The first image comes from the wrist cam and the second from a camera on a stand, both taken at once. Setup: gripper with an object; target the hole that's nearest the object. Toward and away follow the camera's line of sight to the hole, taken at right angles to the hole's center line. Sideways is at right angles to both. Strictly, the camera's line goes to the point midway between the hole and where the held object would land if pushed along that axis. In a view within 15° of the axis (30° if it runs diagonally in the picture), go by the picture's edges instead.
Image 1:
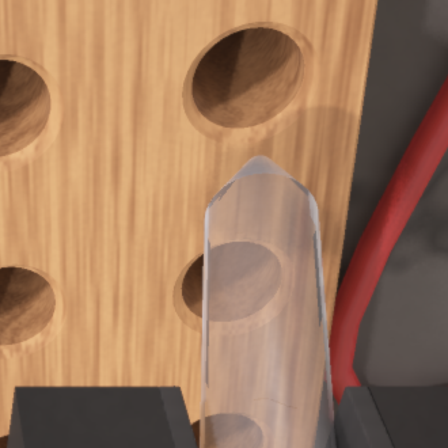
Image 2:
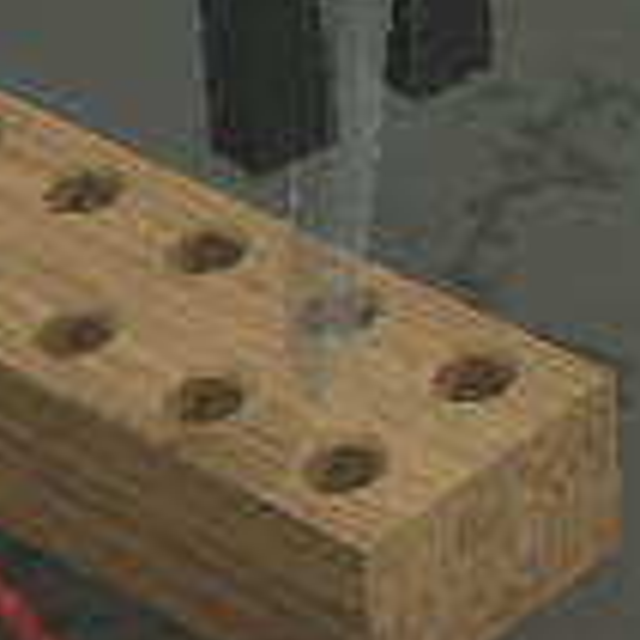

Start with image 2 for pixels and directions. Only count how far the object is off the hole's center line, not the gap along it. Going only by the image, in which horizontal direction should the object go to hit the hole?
Rightward
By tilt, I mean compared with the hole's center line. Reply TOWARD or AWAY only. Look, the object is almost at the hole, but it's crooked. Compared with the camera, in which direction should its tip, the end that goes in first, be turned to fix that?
AWAY
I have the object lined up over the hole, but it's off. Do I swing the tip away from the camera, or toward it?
Away from the camera.
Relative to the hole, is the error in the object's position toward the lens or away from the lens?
Away from the lens
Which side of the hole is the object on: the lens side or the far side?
the far side
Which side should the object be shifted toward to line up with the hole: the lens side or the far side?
the lens side
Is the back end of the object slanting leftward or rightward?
It slants rightward.
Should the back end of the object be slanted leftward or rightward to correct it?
It should be slanted leftward.
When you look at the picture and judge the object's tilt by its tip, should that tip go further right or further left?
The tip should go further right.
